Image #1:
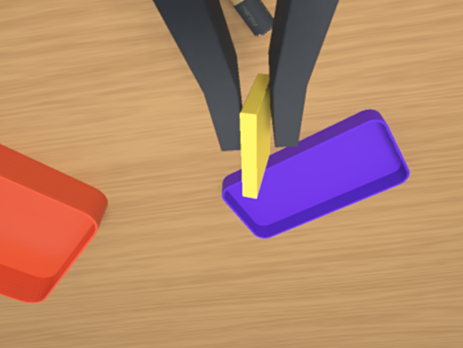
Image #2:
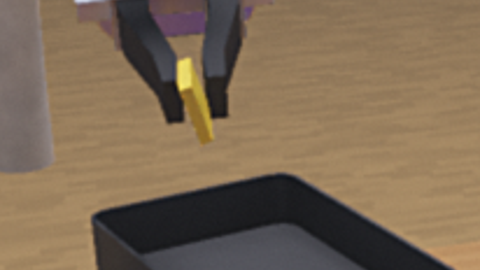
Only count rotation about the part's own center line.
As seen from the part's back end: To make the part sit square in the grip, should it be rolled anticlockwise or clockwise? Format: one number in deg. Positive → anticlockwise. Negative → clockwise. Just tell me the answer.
15

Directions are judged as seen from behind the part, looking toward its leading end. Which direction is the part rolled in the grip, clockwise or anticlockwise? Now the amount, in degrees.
clockwise, 15°

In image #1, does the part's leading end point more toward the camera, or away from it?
away

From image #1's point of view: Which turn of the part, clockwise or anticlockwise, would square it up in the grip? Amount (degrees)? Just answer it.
anticlockwise, 15°

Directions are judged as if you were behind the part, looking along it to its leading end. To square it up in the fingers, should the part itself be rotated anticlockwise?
yes
